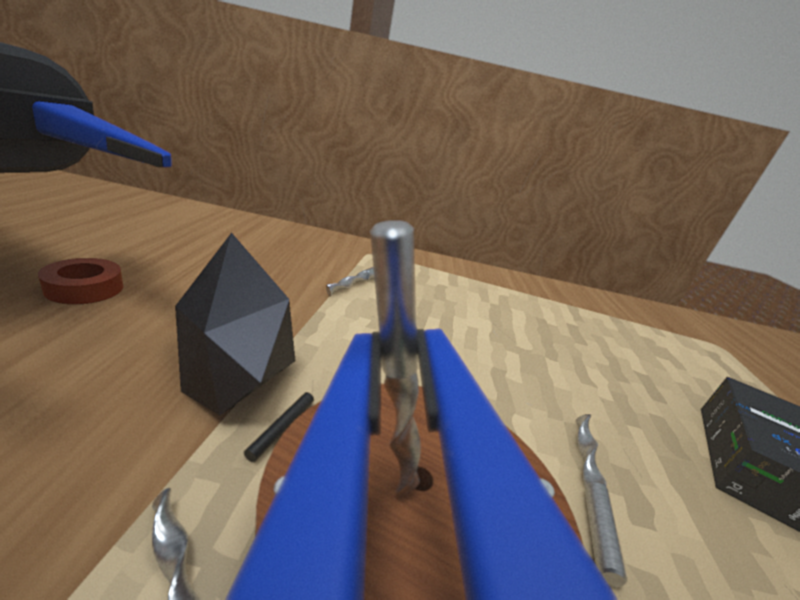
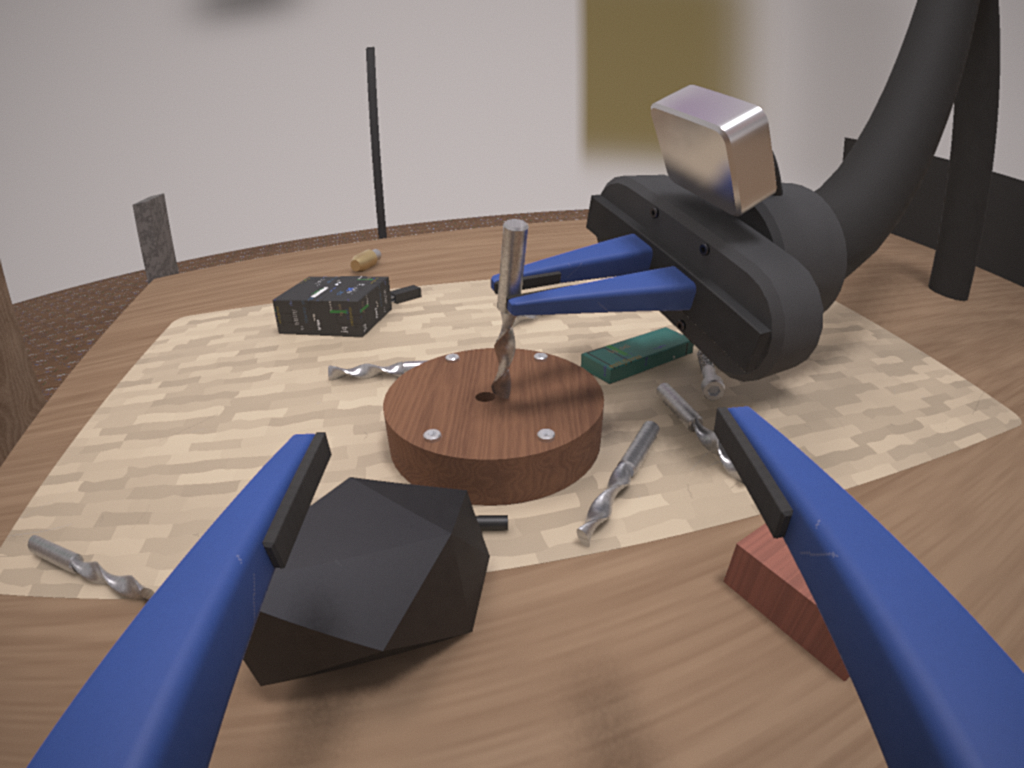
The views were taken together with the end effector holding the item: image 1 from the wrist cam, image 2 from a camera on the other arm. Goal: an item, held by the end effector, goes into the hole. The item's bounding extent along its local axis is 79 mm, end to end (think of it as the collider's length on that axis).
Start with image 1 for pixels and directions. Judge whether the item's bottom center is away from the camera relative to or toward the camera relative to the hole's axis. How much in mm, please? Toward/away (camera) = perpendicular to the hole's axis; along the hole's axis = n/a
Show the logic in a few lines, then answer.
Image 1: bottom at [407, 486], hole at [419, 478]
Image 2: bottom at [500, 393], hole at [485, 396]
Let g be the gap along the axis, d the offset away from image 1's camera, and s the offset to the right in image 1
s ≈ -2.7 mm
In image 1 it looks -3.4 mm out along the axis: 0.63 g + 0.78 d + 0.01 s = -3.4
In image 2 it looks 1.0 mm out along the axis: 0.87 g + 0.49 s = 1.0
Solving: g = 2.7 mm, d = -6.5 mm
So: Toward, 6.5 mm

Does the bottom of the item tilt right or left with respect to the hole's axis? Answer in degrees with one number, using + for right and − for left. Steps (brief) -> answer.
Bottom at [407, 486]
50 mm back along its center line: [399, 348]
If it were straight, that would be at [453, 352]
The difference has a component of 51.4 px left
At about 4.27 px/mm, that's 51.4 / 4.27 = 12.0 mm
Its back end leans asin(12.0 / 50) = 14° that way, so its bottom points right
So: 14
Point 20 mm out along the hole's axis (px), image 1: [435, 434]
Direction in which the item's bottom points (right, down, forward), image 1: [0.06, 0.88, 0.47]
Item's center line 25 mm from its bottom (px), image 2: [504, 347]
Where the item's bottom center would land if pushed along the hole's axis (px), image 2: [500, 399]
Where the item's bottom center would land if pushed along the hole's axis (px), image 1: [405, 491]

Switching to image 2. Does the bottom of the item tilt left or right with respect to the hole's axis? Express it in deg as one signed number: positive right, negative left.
-5

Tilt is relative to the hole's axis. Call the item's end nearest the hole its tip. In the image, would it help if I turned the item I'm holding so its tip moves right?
Yes

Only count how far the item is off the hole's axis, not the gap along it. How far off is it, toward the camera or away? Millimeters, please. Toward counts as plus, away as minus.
+2.6 mm

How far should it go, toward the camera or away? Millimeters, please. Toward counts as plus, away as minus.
-2.6 mm
